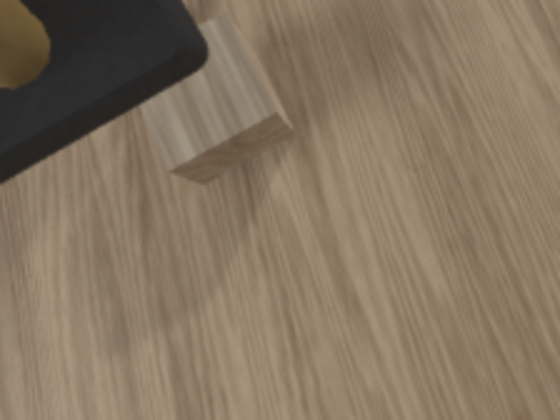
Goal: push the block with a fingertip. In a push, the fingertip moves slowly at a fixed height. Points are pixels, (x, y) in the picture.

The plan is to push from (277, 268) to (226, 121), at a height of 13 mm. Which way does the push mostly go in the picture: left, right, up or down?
up

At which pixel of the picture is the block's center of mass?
(214, 101)

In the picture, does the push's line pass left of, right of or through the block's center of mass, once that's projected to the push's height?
Through it

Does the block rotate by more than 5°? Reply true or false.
false
